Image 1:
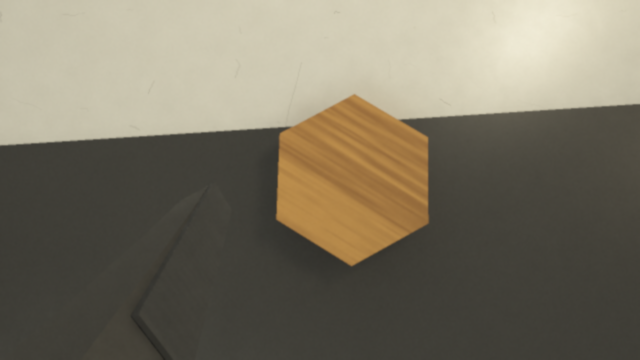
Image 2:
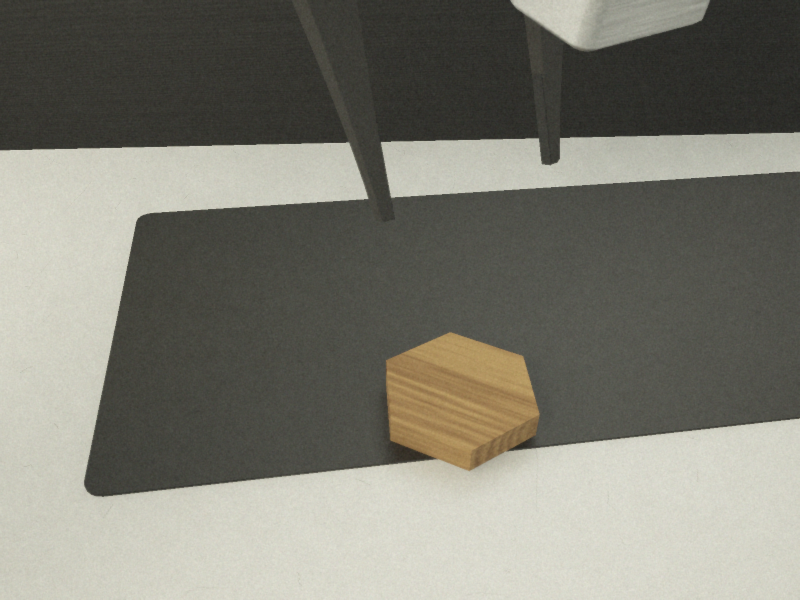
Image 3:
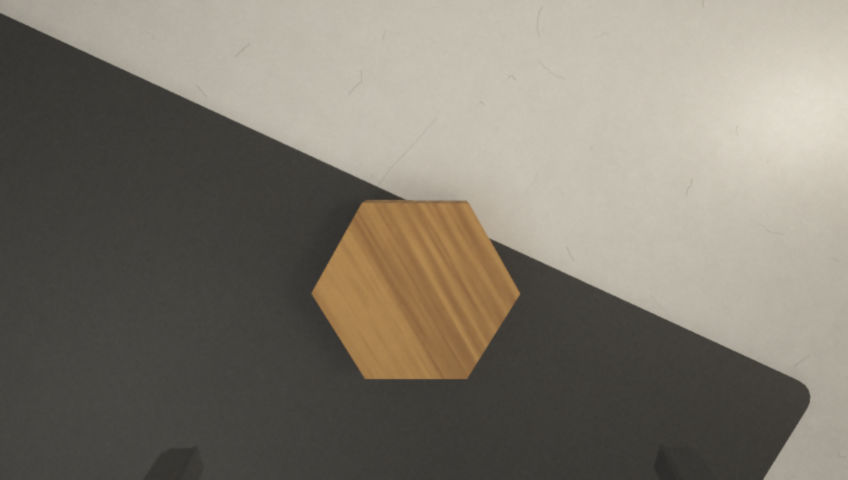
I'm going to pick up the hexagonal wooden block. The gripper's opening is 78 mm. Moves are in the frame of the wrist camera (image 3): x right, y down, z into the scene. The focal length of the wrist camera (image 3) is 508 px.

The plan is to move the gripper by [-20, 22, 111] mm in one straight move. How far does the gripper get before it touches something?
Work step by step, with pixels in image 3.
Path of the gripper's tip: [428, 456] to [373, 390]
Height above the table: 127 mm to 21 mm
Nothing is in the way.
Answer: All the way
